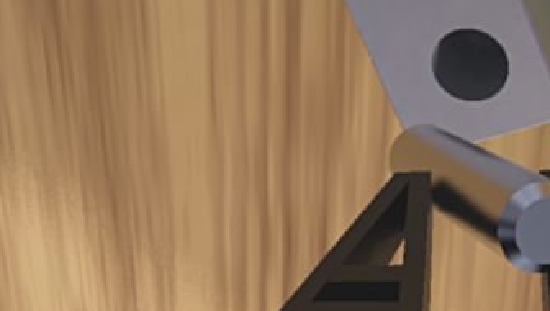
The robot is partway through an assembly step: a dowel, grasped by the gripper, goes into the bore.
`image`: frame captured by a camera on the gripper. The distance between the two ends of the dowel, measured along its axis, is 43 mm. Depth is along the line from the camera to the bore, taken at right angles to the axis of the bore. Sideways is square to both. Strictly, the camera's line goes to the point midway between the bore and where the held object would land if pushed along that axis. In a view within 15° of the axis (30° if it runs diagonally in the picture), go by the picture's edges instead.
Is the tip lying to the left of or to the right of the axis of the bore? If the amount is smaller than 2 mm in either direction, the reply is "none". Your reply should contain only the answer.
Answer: none
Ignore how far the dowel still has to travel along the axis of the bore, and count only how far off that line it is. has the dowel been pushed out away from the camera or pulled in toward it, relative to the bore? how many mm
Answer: pushed out away from the camera, 3.0 mm
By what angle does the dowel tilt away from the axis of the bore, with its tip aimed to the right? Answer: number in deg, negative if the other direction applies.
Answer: -19
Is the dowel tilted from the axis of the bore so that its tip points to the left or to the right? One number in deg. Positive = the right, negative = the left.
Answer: -19
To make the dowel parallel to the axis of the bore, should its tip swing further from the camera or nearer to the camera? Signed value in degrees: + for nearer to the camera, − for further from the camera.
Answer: 30
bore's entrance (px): (470, 65)
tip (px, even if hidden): (420, 157)
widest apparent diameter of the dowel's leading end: 51 px
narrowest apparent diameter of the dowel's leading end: 48 px
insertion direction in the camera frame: [0.22, -0.49, 0.84]
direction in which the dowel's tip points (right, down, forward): [-0.30, -0.20, 0.93]
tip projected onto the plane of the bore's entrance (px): (457, 80)
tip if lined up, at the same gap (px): (433, 141)
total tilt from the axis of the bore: 35°
